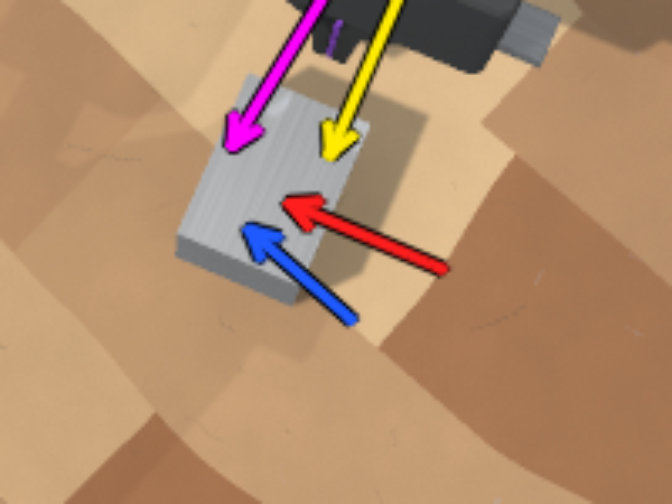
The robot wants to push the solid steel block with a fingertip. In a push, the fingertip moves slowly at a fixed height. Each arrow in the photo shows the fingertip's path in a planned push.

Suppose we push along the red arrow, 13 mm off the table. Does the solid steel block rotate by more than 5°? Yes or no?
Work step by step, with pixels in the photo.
The push goes from (442, 269) to (288, 203).
In the photo, it goes mostly left.
The center of mass is at (270, 192).
The push's line passes through the center of mass.
Pushing left, through the center of mass, slides it with almost no turn.
Answer: No
